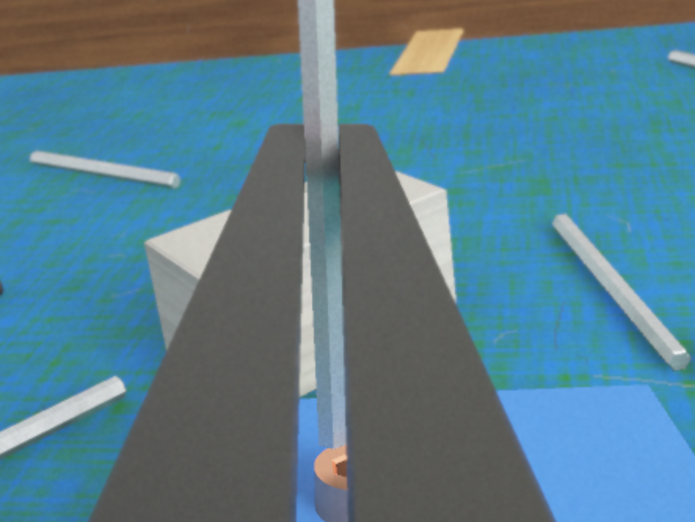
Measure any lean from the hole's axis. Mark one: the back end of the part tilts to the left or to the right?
left
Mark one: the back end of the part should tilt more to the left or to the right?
right
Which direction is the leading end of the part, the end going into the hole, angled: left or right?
right
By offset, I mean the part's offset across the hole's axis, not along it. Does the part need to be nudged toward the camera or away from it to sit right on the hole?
Toward it
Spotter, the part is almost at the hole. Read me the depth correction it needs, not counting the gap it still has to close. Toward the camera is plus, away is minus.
+1 mm
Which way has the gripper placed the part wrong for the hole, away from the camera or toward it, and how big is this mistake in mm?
Away from the camera, 1 mm.
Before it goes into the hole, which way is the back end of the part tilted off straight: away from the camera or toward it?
The back end is tilted 1.6° toward the camera.
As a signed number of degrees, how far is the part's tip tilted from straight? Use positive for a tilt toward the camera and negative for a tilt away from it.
-1.6°
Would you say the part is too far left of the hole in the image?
Yes
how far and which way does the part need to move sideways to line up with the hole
3 mm right
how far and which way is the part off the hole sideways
3 mm left
